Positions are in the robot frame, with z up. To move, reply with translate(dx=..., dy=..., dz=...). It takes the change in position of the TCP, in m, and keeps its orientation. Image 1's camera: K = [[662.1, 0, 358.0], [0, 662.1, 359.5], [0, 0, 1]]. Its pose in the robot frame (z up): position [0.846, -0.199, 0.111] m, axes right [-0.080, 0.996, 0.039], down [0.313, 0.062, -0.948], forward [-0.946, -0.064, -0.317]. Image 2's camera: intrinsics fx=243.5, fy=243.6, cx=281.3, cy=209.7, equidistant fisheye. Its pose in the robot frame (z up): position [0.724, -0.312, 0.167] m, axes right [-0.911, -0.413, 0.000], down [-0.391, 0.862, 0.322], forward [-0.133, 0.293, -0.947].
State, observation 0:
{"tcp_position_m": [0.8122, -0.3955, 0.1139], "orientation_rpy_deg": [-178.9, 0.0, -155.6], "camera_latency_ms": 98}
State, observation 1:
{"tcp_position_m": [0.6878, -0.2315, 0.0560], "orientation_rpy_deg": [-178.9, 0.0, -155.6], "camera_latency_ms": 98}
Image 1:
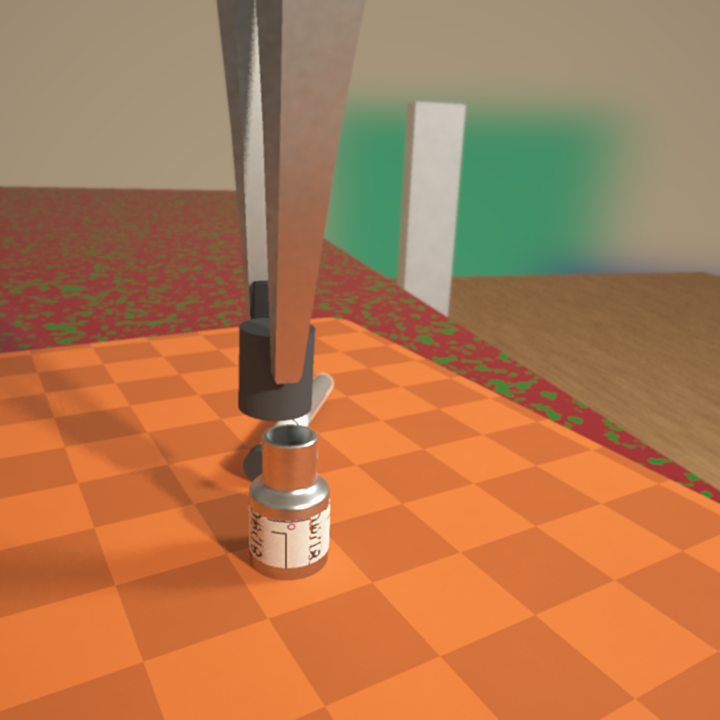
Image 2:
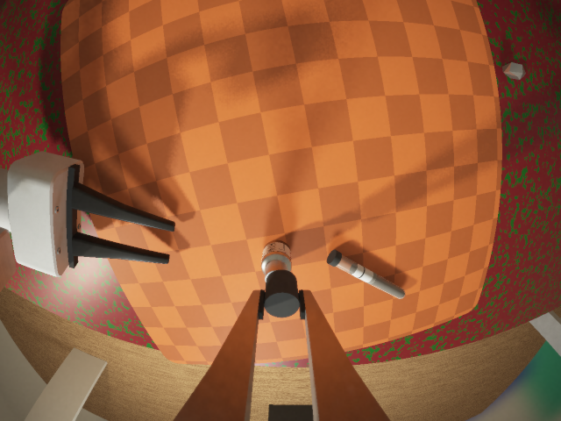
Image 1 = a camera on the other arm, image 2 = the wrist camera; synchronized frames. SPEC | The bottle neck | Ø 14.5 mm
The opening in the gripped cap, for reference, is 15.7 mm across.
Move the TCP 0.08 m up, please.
translate(dx=0.0000, dy=0.0000, dz=0.0800)

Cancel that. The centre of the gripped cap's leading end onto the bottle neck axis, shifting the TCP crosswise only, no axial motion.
translate(dx=0.0020, dy=0.0044, dz=0.0000)
